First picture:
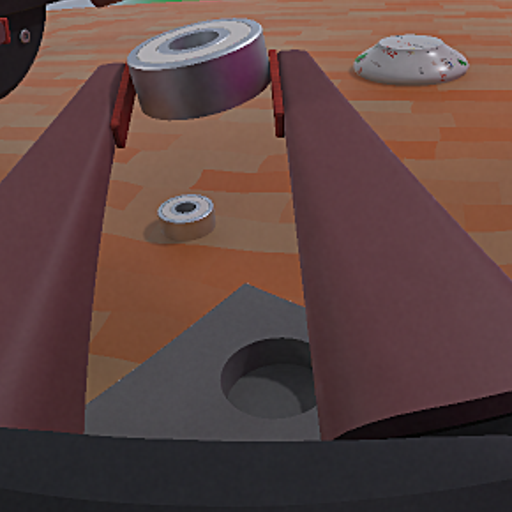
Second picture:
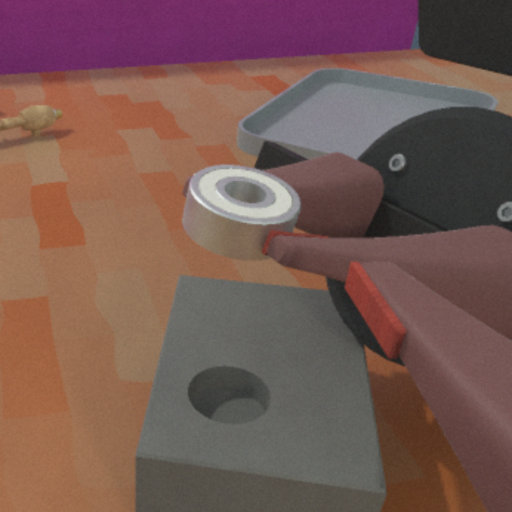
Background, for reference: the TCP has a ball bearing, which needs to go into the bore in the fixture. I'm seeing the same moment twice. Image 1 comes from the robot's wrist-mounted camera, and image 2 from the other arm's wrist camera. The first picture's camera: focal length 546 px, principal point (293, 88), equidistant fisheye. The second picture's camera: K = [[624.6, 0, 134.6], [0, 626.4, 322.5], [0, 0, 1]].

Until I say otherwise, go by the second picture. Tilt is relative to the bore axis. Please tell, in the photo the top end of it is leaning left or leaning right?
right
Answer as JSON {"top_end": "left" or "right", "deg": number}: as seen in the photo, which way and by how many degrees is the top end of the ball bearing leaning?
{"top_end": "right", "deg": 8}
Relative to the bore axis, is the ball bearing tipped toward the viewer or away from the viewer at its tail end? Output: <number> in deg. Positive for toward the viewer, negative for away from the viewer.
2
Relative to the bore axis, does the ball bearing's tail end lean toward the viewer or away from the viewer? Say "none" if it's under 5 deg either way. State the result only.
none
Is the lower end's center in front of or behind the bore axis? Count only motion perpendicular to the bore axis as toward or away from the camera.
In front
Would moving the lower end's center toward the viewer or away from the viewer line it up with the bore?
Away
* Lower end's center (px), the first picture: (205, 88)
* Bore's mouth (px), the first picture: (276, 375)
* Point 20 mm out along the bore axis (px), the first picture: (268, 304)
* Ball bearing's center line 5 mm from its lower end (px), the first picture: (198, 61)
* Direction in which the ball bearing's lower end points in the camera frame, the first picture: [0.17, 0.91, 0.39]
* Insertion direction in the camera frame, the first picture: [0.06, 0.95, 0.31]
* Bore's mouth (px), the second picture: (228, 393)
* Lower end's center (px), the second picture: (235, 228)
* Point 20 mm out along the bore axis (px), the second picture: (235, 338)
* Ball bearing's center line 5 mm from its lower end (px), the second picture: (241, 207)
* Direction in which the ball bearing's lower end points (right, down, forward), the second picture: [-0.13, 0.74, 0.66]
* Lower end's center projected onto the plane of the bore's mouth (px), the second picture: (214, 422)
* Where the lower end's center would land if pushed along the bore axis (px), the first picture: (242, 345)
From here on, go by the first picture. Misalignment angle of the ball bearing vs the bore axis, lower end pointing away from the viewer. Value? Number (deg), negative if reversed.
4
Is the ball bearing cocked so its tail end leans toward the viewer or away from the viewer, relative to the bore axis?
Toward
